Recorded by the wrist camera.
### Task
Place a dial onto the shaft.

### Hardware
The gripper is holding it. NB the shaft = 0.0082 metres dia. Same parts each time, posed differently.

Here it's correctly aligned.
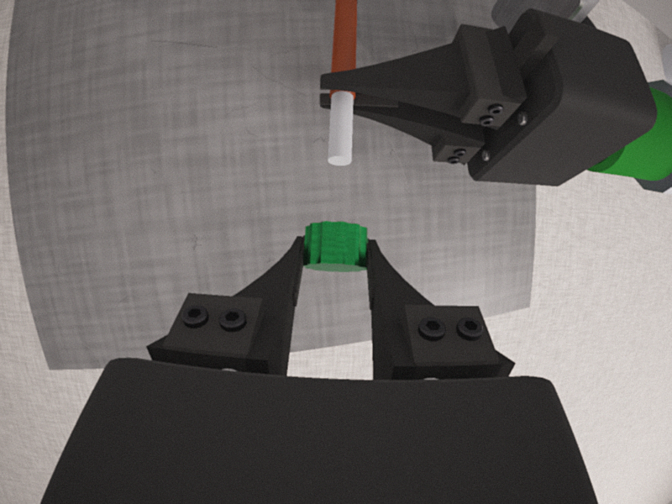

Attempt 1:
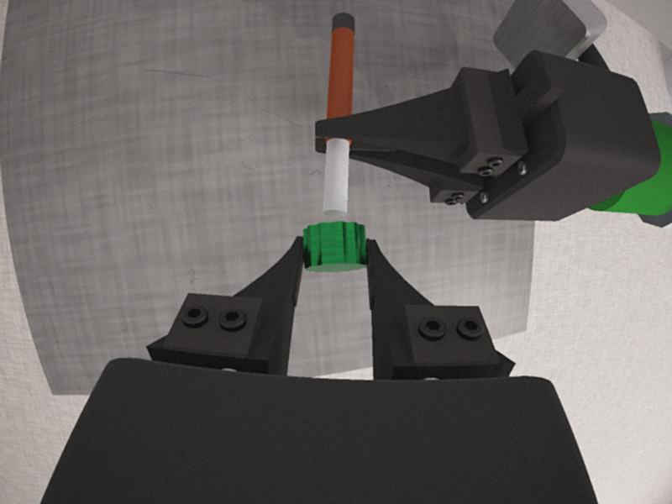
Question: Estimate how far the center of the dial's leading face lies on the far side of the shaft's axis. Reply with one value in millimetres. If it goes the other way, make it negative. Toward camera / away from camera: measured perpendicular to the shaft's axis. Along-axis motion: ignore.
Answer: -4.0
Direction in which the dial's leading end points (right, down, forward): [-0.05, -0.98, 0.18]

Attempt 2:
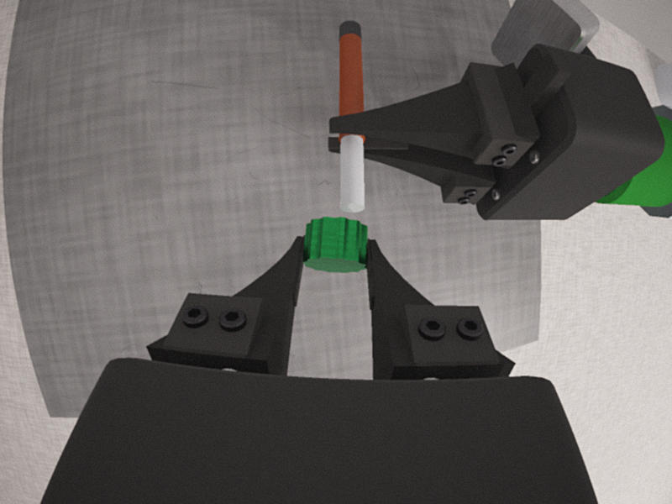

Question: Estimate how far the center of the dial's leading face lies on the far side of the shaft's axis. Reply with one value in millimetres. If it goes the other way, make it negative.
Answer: -0.4
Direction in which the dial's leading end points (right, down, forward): [0.07, -0.96, 0.28]

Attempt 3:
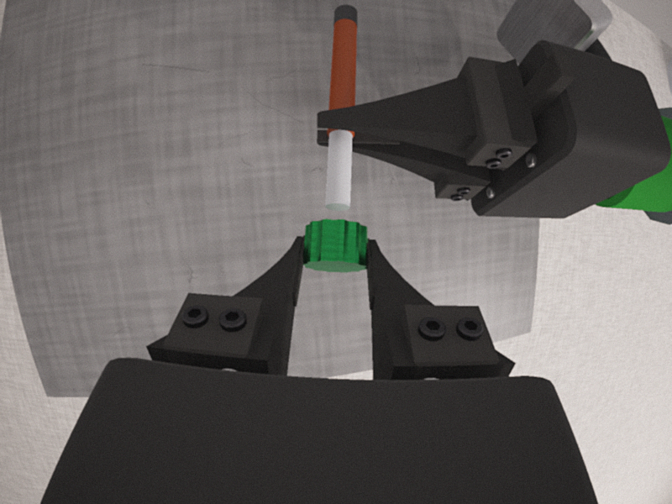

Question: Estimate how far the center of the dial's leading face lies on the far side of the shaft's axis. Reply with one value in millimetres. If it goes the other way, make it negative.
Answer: 1.8
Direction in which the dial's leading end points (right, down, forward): [0.05, -0.97, 0.23]

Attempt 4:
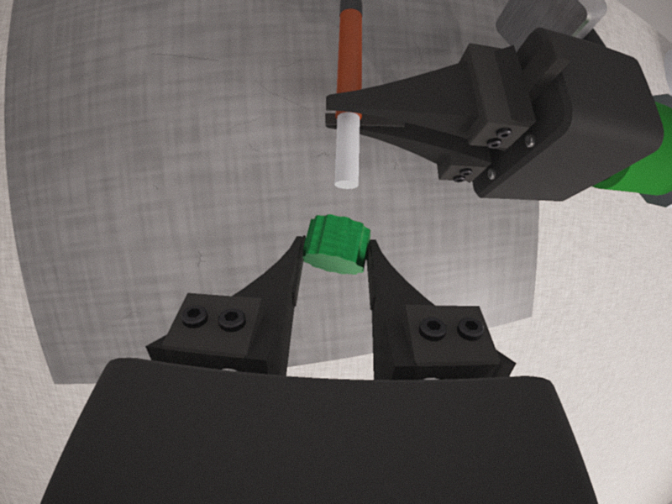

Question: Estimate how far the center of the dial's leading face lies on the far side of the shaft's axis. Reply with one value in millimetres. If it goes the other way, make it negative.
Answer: -1.1
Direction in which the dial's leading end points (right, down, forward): [0.21, -0.93, 0.30]

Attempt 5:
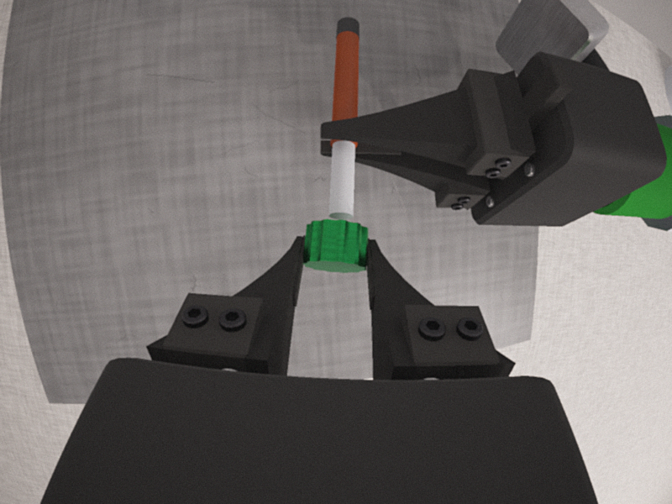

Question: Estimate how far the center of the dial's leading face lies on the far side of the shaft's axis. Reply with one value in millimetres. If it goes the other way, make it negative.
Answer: -1.6
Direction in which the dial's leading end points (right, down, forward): [0.08, -0.97, 0.22]

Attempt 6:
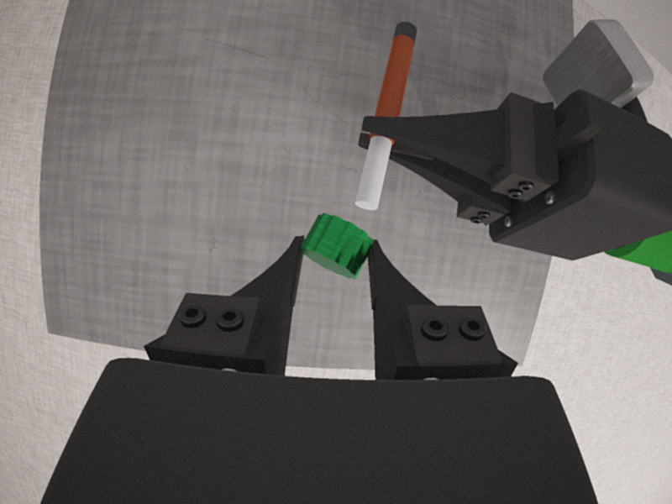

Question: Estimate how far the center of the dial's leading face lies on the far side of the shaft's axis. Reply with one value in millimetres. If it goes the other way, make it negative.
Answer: -7.2
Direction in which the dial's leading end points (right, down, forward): [0.46, -0.87, 0.21]

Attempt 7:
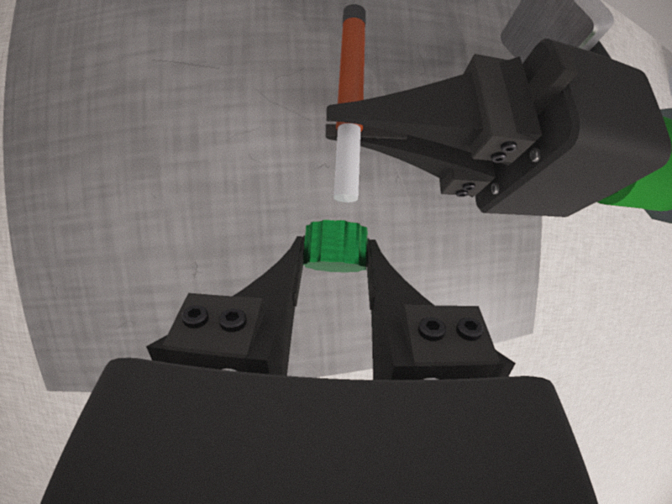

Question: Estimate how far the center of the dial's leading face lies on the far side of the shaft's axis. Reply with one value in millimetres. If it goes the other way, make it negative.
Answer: 1.1
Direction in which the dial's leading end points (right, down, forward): [0.06, -0.97, 0.22]
